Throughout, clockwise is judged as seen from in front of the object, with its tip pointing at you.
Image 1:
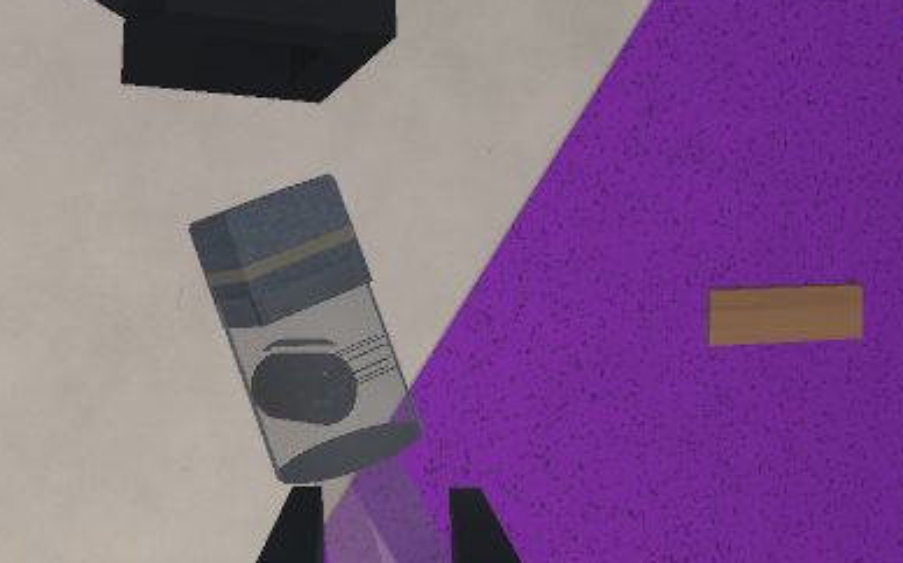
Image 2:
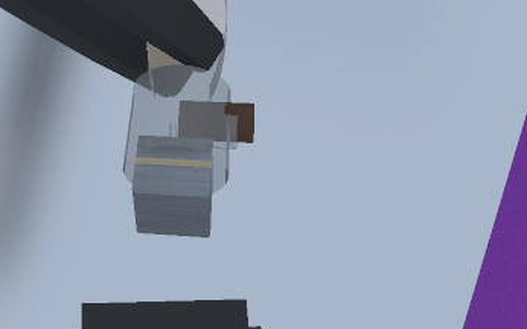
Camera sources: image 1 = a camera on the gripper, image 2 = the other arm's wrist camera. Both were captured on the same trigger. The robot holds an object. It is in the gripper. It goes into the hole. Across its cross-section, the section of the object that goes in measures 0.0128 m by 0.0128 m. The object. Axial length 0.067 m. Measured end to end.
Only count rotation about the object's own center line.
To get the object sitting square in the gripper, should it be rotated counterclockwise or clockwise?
Clockwise
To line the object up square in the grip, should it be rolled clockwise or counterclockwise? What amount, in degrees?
26° clockwise
